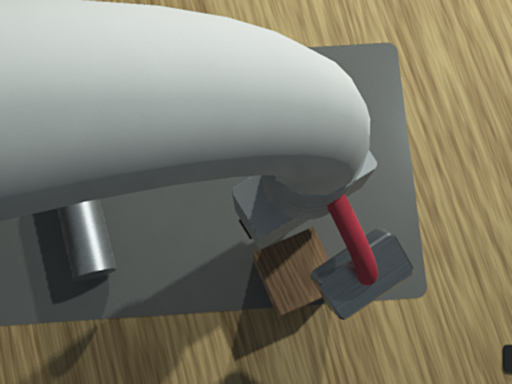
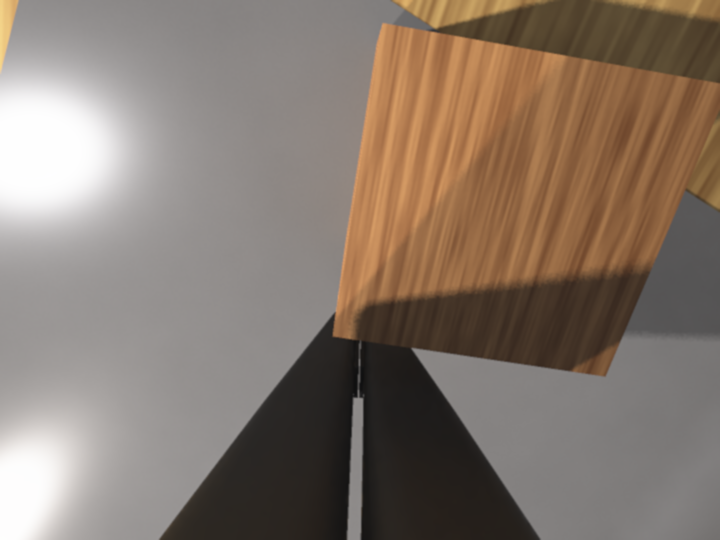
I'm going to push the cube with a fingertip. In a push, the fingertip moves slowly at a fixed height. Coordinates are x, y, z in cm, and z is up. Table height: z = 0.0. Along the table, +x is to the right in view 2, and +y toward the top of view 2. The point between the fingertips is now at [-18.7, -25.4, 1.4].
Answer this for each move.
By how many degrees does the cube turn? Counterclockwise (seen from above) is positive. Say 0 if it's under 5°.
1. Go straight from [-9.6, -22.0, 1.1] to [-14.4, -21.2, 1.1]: 0
